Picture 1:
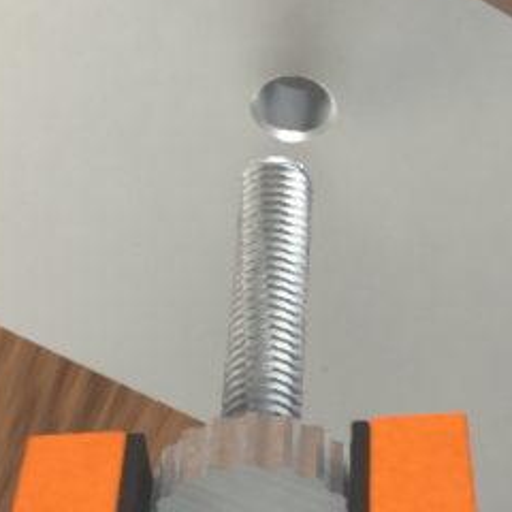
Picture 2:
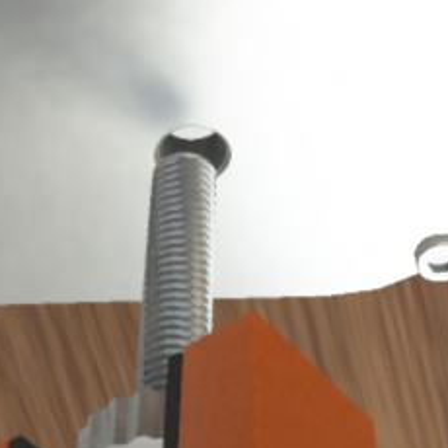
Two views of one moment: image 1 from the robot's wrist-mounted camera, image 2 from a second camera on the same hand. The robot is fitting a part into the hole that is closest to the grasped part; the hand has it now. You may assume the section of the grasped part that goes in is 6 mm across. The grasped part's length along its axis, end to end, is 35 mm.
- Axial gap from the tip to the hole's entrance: 6.0 mm
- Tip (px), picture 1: [276, 181]
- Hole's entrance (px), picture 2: [192, 155]
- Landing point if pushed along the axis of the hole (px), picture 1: [283, 133]
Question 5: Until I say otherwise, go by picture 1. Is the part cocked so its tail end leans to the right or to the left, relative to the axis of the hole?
Right
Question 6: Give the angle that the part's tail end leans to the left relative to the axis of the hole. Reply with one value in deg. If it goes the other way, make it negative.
-3
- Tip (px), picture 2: [184, 174]
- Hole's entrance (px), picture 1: [293, 108]
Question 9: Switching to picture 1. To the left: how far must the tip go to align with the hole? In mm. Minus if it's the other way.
-0.5
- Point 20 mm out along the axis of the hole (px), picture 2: [195, 309]
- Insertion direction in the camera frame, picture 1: [0.01, -0.57, 0.82]
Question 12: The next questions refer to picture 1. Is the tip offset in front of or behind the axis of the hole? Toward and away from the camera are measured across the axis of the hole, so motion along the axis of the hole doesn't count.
Behind
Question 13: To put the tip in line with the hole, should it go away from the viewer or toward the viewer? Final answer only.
Toward
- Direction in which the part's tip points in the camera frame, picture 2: [-0.05, -0.57, 0.82]
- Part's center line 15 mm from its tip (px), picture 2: [177, 298]
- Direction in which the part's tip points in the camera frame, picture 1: [-0.05, -0.57, 0.82]
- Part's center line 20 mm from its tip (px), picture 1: [264, 365]
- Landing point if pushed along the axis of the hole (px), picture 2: [184, 132]
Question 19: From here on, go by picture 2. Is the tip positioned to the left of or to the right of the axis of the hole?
Left
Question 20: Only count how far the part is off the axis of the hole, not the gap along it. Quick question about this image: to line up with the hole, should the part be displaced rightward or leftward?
It should be displaced rightward.
